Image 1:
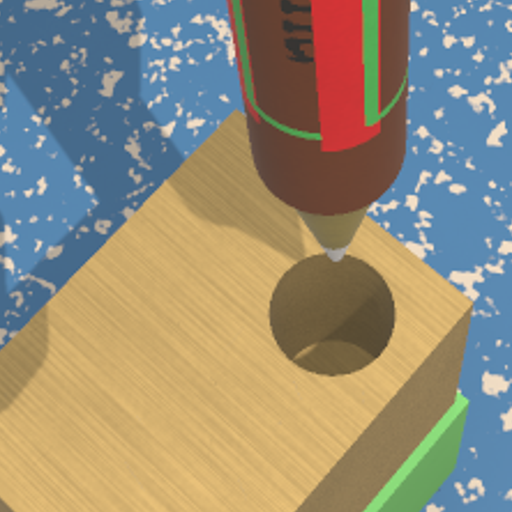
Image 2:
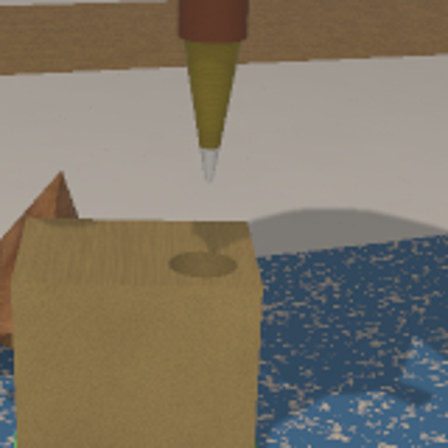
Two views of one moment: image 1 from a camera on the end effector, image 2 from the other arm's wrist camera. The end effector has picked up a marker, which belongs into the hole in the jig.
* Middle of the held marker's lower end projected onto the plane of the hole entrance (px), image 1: [336, 310]
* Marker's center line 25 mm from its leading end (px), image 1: [331, 186]
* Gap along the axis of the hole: 2.37 cm
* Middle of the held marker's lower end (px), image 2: [209, 182]
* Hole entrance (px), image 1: [332, 313]
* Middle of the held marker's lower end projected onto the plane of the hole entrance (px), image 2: [205, 264]
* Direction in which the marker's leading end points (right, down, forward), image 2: [-0.04, 0.97, 0.25]
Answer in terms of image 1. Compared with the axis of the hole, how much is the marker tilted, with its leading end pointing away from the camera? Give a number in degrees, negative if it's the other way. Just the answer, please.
0
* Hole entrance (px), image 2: [203, 264]
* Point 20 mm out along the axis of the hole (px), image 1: [331, 267]
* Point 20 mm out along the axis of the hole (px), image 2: [205, 194]
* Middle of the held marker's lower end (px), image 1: [336, 255]
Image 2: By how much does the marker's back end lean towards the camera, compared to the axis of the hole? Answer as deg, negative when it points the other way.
-1
